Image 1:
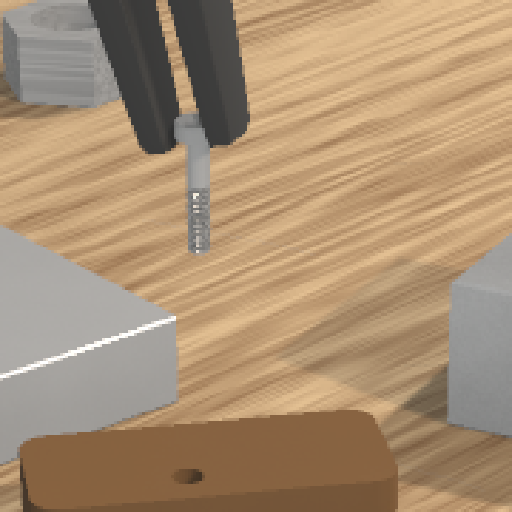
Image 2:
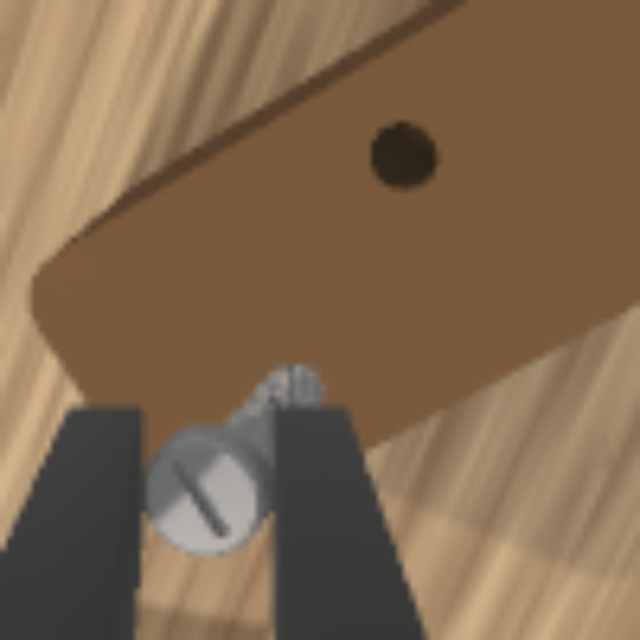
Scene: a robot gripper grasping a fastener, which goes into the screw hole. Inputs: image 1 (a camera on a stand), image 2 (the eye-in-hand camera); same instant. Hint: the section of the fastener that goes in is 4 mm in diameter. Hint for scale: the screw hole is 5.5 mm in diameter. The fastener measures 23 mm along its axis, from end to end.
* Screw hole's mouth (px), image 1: (187, 476)
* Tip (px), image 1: (199, 249)
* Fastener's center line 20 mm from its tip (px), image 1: (197, 135)
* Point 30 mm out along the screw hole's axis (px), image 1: (183, 312)
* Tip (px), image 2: (296, 390)
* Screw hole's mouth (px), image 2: (403, 156)
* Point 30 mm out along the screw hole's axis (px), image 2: (322, 259)
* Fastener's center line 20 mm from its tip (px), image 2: (212, 485)
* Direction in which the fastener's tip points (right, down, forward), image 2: [0.24, -0.33, 0.91]
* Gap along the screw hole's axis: 38 mm
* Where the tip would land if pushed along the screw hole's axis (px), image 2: (403, 238)
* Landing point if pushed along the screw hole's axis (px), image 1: (203, 459)
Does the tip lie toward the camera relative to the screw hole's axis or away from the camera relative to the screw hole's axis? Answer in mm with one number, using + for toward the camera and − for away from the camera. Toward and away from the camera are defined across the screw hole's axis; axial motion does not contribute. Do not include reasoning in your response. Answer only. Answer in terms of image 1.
-6
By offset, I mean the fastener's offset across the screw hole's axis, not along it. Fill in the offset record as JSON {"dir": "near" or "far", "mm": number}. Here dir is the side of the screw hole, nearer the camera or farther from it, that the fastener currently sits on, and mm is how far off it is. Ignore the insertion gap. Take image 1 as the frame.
{"dir": "far", "mm": 6}
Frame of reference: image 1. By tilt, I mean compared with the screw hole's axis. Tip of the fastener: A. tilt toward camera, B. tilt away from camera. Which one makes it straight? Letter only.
A
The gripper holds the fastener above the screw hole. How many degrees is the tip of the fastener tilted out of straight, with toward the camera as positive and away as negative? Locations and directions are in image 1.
-2°
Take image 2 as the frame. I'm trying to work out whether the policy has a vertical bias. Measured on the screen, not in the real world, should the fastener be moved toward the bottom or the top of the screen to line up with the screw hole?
Top
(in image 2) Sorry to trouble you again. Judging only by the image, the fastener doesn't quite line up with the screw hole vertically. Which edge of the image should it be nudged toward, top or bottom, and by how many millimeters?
Top, 7 mm
